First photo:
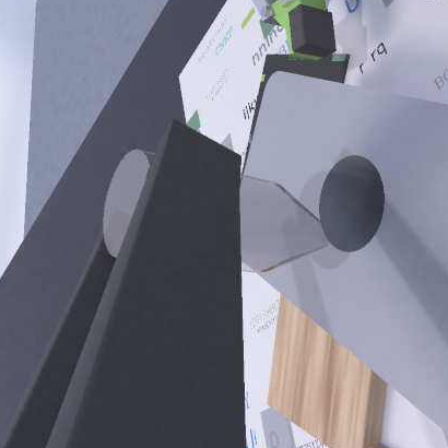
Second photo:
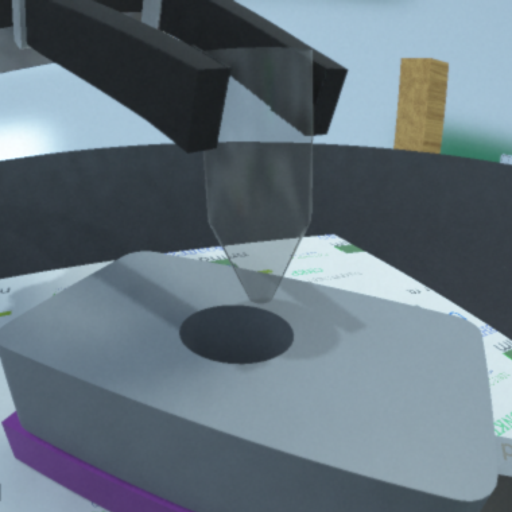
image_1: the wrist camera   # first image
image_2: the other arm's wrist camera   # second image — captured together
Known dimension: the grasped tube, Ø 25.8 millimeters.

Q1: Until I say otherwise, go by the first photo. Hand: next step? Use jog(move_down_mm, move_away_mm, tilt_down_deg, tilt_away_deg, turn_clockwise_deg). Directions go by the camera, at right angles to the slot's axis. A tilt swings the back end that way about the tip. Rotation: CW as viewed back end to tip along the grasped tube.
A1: jog(-11.1, -4.8, 4, 3, 0)
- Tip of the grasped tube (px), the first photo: (324, 237)
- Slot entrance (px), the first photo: (349, 203)
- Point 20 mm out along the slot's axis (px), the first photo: (296, 196)
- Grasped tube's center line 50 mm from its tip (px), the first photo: (178, 211)
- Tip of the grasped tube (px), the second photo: (260, 297)
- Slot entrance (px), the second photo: (236, 331)
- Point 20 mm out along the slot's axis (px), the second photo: (239, 258)
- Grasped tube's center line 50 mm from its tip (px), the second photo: (256, 109)
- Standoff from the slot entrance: 4.8 mm
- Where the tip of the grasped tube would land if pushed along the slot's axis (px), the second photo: (259, 313)
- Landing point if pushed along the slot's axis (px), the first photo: (336, 238)

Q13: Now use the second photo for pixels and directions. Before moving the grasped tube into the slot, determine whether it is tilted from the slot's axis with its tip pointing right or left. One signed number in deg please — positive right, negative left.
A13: +4

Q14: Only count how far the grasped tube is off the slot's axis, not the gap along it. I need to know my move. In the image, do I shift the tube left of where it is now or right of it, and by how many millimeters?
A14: Left of it, 5.8 mm

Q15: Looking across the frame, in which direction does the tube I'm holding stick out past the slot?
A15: To the right.
